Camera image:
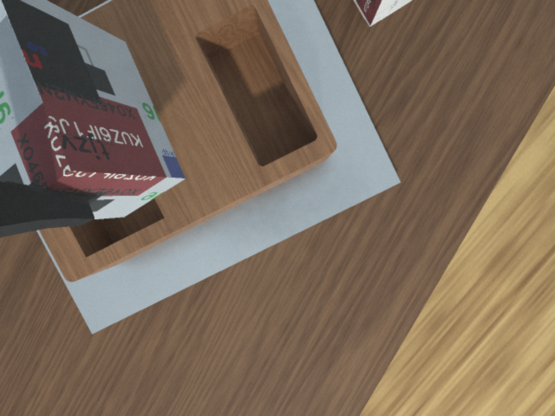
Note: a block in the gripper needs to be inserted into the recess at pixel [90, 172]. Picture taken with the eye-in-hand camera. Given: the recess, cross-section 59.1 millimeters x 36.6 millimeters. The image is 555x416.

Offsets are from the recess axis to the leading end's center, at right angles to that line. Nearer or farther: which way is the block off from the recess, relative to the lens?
Nearer
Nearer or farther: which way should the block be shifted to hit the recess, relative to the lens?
Farther
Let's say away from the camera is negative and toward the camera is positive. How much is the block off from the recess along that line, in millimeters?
+19.7 mm
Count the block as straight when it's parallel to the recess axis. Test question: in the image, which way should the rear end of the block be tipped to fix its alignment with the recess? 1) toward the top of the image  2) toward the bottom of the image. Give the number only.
1
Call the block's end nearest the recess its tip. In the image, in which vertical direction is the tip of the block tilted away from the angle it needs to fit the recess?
Up
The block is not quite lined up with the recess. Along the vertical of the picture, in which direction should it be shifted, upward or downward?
Downward
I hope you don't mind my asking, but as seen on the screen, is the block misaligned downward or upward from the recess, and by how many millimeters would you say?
Upward, 17.9 mm
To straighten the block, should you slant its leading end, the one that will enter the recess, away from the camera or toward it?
away
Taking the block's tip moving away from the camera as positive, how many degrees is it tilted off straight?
-18°
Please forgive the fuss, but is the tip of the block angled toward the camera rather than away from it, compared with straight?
Yes
